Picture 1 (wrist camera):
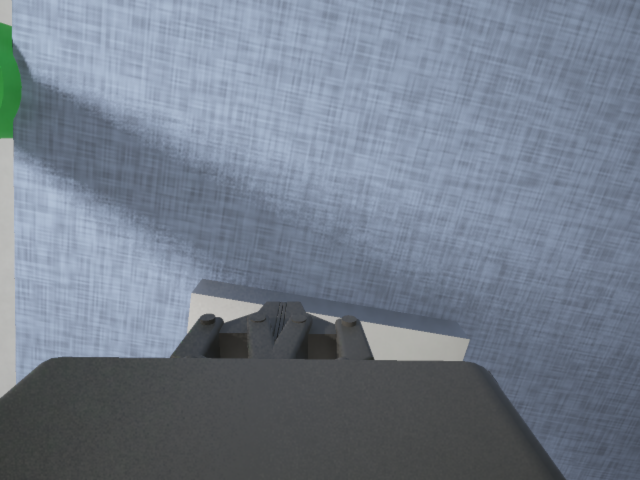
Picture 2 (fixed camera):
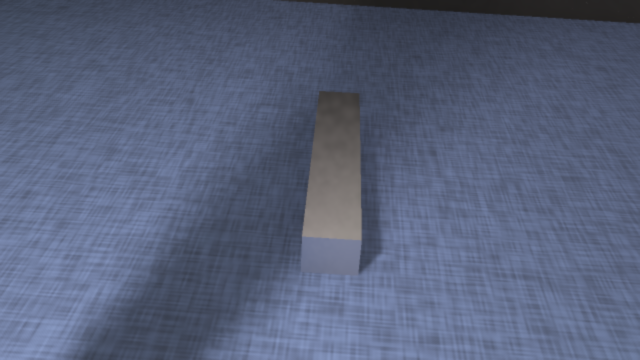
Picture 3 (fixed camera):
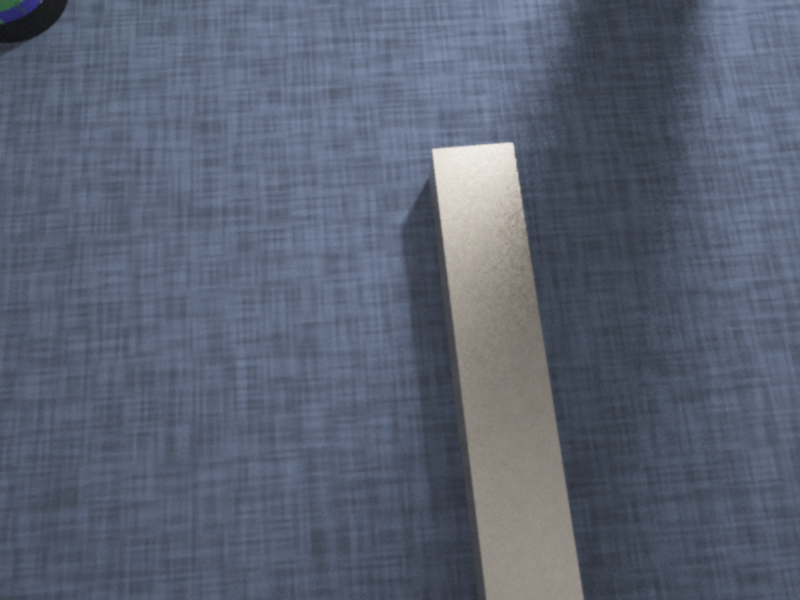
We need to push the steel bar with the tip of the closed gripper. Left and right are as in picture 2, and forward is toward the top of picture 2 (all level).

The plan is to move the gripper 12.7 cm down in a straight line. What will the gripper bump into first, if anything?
Nothing
